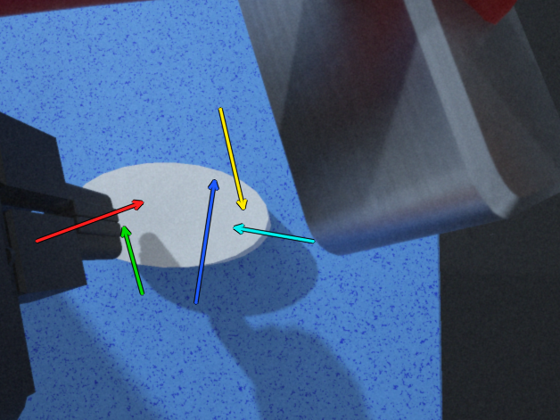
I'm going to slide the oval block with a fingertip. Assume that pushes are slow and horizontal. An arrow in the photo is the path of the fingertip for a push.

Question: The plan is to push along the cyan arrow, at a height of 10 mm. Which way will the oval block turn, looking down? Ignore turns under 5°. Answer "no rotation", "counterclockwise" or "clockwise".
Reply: no rotation
